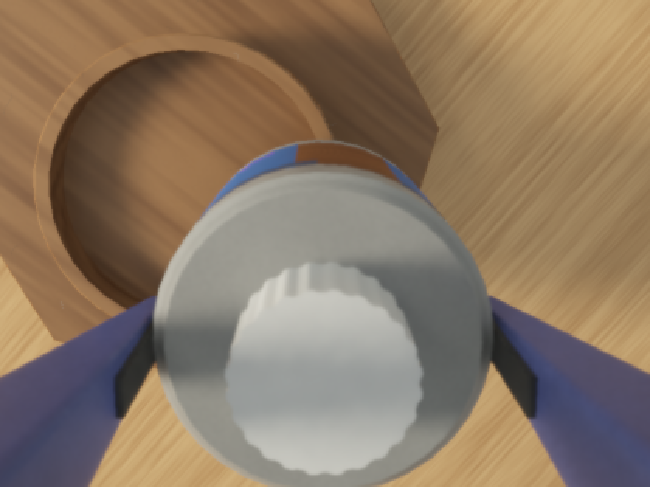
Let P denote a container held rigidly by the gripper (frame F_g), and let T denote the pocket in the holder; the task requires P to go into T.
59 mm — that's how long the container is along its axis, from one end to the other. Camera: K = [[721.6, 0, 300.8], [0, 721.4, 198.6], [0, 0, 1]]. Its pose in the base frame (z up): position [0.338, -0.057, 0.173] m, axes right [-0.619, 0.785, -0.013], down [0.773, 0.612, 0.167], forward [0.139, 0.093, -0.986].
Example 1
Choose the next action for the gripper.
Shift the container 2.60 cm left and 1.27 cm up in the image. Then guide it straight in.

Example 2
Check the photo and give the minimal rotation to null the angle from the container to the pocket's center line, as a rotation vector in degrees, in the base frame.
[0, -1, 0]

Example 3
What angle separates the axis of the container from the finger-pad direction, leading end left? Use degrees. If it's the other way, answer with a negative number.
0

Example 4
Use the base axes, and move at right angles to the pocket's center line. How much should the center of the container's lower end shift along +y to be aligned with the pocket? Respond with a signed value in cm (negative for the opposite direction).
-2.83
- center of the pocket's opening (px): [187, 191]
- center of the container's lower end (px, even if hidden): [319, 256]
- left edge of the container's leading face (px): [212, 255]
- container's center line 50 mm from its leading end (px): [322, 355]
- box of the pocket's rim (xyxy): [49, 50, 326, 324]
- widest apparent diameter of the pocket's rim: 280 px
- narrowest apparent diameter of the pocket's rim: 270 px
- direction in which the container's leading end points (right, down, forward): [0.02, -0.18, 0.98]

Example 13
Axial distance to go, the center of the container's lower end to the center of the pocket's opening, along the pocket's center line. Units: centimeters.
Can't tell exactly from nearly end-on: probably 0.00 to 0.90 cm. A look from the side would settle it.
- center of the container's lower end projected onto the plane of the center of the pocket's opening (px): [319, 255]
